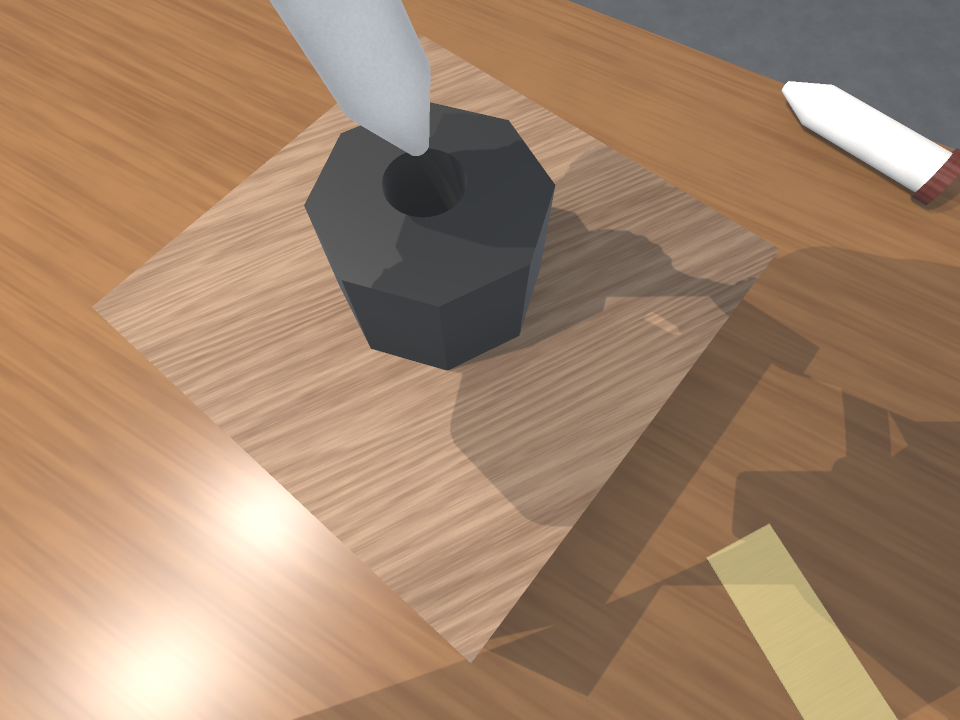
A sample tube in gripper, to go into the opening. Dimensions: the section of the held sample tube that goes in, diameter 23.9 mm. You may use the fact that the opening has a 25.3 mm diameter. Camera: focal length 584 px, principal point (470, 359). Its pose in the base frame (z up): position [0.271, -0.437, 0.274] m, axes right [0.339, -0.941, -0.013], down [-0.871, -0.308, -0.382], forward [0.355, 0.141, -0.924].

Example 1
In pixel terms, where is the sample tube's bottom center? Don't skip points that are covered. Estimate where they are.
(418, 147)
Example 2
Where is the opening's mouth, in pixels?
(424, 181)
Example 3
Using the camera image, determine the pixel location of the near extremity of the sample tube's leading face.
(419, 155)
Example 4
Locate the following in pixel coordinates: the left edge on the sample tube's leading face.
(408, 151)
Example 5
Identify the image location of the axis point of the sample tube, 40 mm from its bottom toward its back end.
(346, 16)
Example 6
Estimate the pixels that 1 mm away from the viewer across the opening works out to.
2.7
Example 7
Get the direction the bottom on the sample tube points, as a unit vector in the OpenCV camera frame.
[0.31, 0.39, 0.87]
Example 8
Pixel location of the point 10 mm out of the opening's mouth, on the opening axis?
(421, 158)
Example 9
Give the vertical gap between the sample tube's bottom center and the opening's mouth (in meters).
0.0143 m
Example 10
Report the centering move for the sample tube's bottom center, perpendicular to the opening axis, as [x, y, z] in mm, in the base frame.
[0.2, -0.2, 0.0]
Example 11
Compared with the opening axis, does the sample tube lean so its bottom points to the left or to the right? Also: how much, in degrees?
Right, 17.0°
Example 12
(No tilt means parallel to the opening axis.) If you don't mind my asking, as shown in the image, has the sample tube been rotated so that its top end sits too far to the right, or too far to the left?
Its top end sits 17.0° too far to the left.
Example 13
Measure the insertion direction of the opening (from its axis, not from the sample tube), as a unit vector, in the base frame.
[0.00, 0.00, -1.00]
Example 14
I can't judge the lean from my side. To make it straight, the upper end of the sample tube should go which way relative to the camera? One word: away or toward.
toward
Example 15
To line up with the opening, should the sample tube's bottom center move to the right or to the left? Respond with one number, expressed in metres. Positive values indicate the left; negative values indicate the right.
-0.0003
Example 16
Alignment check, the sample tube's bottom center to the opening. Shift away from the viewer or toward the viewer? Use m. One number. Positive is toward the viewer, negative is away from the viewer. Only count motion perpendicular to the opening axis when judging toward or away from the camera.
0.0000
